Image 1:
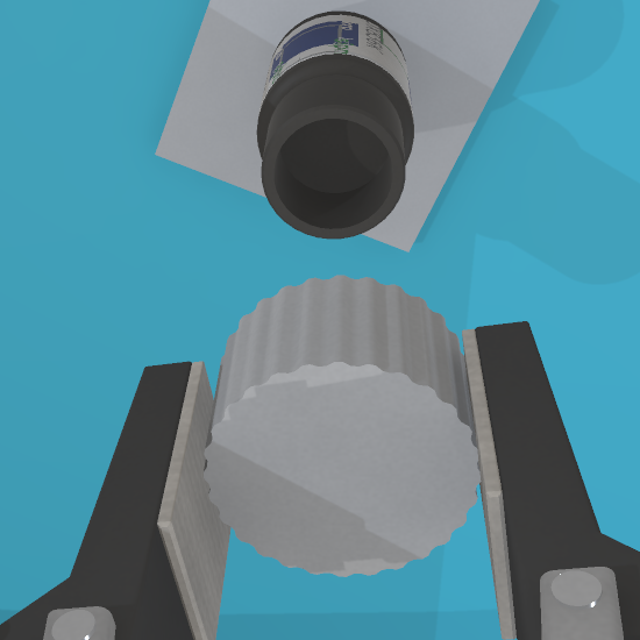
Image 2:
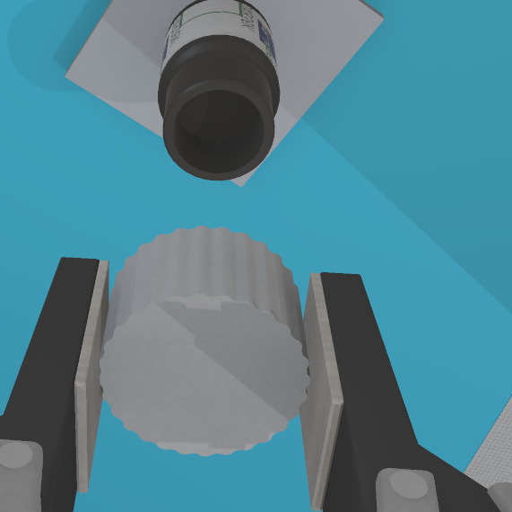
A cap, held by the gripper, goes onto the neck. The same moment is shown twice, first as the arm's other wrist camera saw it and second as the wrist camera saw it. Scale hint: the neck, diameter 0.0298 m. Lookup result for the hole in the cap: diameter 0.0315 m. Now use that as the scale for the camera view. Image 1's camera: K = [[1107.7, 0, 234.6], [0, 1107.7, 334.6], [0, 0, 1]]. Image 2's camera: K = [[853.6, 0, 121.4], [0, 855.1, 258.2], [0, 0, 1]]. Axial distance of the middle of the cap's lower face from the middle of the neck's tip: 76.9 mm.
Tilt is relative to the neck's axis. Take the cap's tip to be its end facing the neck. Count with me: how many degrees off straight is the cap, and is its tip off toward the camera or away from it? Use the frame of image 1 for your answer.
1.7 degrees, toward the camera.
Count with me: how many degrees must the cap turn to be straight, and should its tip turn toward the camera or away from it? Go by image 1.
1.7 degrees, away from the camera.
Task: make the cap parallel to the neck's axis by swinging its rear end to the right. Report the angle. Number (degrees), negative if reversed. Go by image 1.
-0.2
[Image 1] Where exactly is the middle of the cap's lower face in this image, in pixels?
[342, 382]
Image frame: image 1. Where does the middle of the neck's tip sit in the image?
[332, 175]
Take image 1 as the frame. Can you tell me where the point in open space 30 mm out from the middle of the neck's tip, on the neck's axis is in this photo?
[329, 239]
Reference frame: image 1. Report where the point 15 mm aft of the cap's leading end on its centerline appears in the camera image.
[341, 446]
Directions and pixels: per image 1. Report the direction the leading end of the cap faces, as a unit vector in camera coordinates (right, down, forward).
[0.09, -0.54, 0.84]
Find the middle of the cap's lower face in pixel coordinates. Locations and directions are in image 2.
[204, 306]
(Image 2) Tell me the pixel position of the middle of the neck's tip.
[218, 132]
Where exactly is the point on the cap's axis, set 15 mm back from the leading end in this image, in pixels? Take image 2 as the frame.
[203, 356]
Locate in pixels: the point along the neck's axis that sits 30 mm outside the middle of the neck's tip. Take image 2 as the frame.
[218, 189]
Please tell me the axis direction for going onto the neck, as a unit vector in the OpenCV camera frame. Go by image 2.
[0.09, -0.57, 0.82]
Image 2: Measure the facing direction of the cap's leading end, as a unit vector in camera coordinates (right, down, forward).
[0.09, -0.54, 0.84]
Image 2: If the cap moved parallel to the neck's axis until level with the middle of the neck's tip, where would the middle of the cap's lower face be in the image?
[208, 129]
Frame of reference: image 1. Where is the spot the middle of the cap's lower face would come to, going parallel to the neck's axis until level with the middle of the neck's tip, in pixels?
[346, 176]
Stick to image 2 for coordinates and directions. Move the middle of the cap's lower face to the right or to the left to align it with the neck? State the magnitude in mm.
2.7 mm right
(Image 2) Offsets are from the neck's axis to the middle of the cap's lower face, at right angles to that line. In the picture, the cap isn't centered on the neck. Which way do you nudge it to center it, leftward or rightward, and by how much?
Rightward, 2.7 mm
